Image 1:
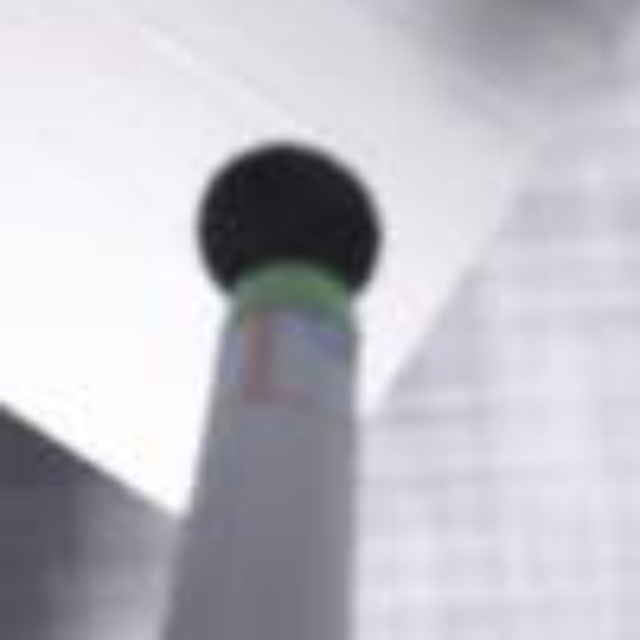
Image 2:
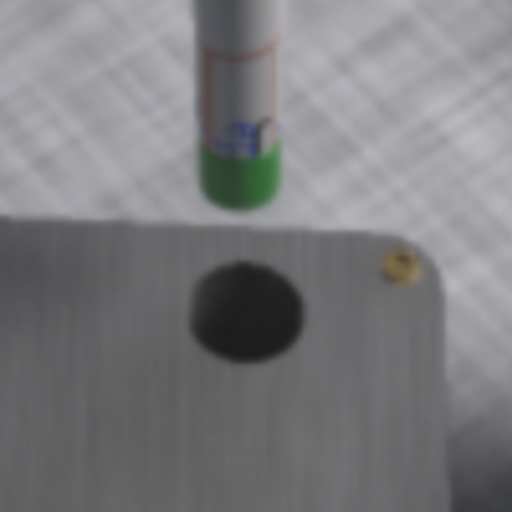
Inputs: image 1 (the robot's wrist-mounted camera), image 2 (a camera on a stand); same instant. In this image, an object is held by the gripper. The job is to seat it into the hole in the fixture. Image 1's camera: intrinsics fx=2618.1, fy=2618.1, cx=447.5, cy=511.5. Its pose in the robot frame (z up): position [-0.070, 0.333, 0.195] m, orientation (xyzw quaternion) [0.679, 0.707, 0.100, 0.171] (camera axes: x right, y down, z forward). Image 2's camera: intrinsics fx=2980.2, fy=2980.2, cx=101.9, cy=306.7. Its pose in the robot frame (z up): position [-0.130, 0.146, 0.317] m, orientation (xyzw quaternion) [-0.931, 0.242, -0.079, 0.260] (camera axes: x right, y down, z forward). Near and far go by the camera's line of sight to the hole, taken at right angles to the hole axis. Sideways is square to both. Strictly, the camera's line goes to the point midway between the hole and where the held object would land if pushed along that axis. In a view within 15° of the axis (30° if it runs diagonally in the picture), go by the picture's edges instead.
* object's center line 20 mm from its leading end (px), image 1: (280, 431)
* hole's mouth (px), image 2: (245, 312)
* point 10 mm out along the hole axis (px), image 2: (250, 269)
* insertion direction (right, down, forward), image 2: [-0.02, 0.52, 0.85]
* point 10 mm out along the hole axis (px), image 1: (266, 273)
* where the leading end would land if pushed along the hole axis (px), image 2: (228, 288)
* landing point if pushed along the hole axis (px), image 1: (339, 236)
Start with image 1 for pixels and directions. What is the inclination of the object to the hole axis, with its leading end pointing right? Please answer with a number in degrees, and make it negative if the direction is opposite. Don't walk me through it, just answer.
-6.3
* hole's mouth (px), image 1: (288, 235)
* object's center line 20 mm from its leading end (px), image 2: (238, 70)
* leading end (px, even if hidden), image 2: (239, 185)
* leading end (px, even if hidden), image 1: (291, 329)
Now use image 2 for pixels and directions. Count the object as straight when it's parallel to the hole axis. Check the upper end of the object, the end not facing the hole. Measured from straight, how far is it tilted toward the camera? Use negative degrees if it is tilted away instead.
-5.8°
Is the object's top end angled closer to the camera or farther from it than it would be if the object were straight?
It's angled farther from the camera.
